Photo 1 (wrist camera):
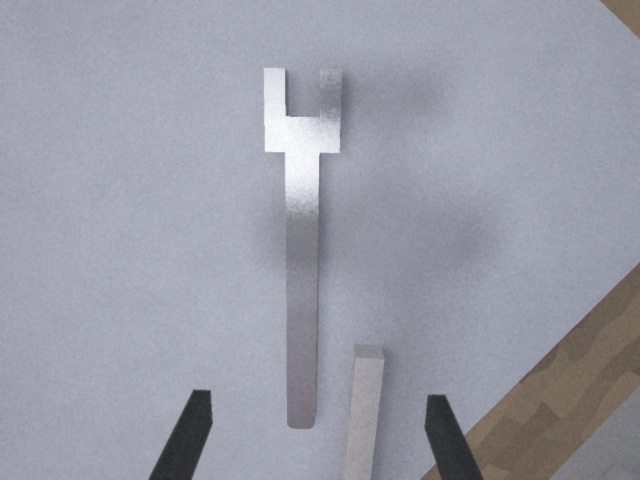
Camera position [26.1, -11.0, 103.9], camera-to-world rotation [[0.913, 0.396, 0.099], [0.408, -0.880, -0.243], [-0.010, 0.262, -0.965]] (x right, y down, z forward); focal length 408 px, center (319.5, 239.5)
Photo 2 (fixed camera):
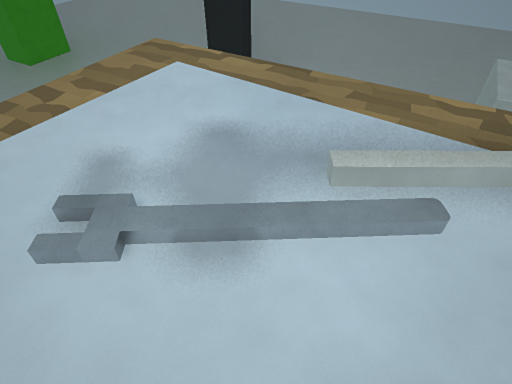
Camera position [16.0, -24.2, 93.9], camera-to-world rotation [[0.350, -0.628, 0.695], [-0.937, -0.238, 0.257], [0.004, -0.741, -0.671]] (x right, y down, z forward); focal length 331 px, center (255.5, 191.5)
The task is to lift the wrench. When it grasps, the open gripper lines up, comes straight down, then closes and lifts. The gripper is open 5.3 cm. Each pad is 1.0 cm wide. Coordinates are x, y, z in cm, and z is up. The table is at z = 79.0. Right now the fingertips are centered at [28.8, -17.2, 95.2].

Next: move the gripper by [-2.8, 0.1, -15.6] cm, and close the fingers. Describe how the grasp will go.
It's held firmly, and lifts cleanly.

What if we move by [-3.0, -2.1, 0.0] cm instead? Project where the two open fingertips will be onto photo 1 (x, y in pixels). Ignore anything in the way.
[70, 429] and [279, 434]

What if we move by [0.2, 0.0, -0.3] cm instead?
[221, 402] and [429, 406]

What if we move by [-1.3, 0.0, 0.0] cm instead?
[162, 387] and [378, 391]

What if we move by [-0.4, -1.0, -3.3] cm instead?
[216, 359] and [376, 362]

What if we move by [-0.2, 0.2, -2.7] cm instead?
[231, 342] and [402, 345]
